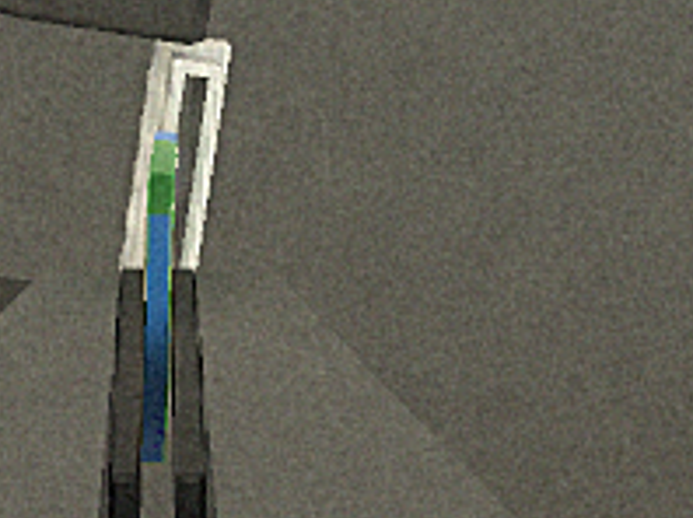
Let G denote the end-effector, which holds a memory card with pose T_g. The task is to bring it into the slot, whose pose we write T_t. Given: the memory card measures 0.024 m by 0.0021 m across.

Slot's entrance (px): [179, 194]
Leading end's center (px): [162, 252]
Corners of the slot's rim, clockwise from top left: [185, 73], [209, 77], [173, 313], [149, 309]
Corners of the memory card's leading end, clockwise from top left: [155, 131], [176, 132], [169, 372], [148, 372]
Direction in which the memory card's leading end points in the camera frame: [0.02, -0.07, 1.00]

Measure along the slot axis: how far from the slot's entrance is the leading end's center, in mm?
Unclear when looking along the axis: roughly 0 to 17 mm. A look from the side would settle it.
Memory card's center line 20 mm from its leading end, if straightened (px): [170, 292]
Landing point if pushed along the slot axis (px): [161, 243]
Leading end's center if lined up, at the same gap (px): [181, 201]

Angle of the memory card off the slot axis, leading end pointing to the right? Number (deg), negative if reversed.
3

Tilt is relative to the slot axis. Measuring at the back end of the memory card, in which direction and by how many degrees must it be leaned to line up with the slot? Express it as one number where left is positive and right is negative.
-3°

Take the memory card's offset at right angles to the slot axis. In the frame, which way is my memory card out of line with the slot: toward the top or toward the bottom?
bottom

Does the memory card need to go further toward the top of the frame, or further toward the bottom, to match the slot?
Further toward the top

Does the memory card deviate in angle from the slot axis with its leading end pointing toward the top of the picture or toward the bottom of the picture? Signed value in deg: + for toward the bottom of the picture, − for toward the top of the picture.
0

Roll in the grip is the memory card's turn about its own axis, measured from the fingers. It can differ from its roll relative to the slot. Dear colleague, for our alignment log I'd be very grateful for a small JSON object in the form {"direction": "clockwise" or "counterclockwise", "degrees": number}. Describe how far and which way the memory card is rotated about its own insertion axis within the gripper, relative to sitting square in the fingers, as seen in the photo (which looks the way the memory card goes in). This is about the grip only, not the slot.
{"direction": "clockwise", "degrees": 2}

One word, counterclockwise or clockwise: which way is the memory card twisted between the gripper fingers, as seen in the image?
clockwise

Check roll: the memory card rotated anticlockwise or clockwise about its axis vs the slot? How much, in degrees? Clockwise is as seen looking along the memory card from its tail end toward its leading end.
Anticlockwise, 7°
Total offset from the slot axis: 5.4 mm
